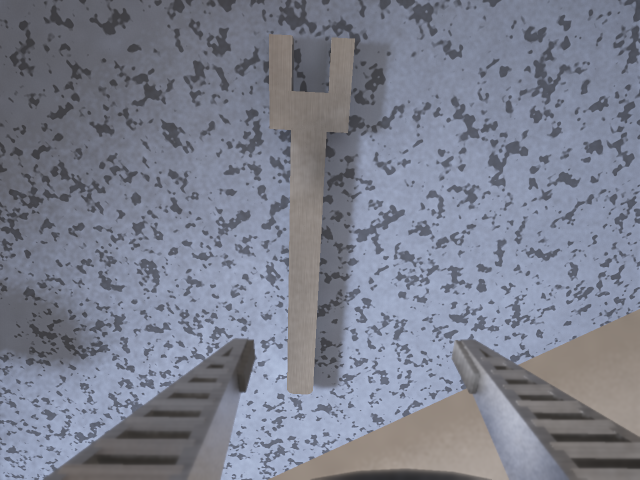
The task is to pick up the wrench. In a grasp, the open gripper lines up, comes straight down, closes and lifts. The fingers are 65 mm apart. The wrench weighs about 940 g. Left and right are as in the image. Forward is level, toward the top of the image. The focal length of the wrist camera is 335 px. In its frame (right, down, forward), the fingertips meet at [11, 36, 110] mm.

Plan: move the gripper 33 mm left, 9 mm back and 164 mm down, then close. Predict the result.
It's held firmly, and lifts cleanly.
